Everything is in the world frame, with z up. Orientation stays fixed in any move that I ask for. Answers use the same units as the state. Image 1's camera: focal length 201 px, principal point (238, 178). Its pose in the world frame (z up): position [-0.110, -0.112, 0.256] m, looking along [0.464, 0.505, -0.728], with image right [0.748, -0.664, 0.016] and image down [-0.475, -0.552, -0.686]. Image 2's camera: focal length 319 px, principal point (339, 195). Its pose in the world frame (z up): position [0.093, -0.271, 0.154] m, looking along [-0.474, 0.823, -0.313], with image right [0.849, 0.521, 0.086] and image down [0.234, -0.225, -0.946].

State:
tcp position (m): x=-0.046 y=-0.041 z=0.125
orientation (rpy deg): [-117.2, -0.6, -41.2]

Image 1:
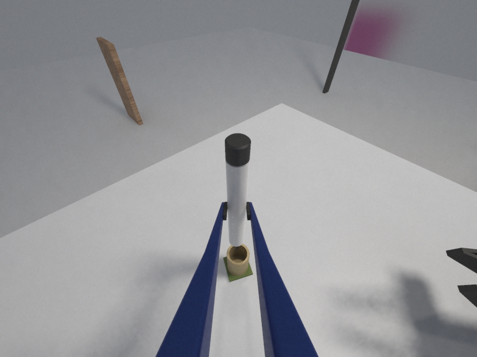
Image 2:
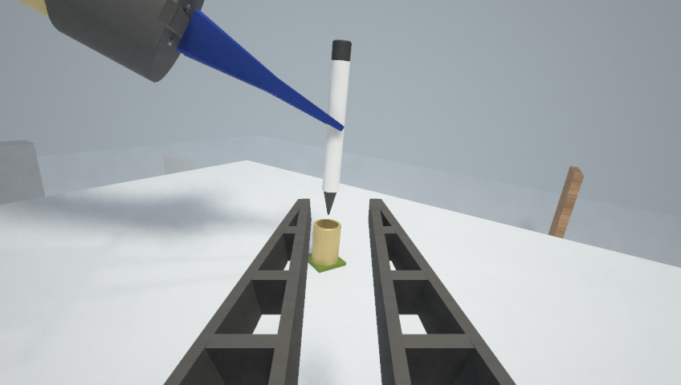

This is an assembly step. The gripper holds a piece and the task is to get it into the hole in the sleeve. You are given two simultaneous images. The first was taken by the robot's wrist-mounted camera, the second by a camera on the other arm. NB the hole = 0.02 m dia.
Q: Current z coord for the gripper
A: 0.125 m

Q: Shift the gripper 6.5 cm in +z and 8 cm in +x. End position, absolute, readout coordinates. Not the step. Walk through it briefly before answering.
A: Now at x=-0.046 y=-0.041 z=0.125
Move by x=0.080 y=0.000 z=0.065
x: -0.046 + 0.080 = 0.034
y: -0.041 + 0.000 = -0.041
z: 0.125 + 0.065 = 0.190
Answer: x=0.034 y=-0.041 z=0.190
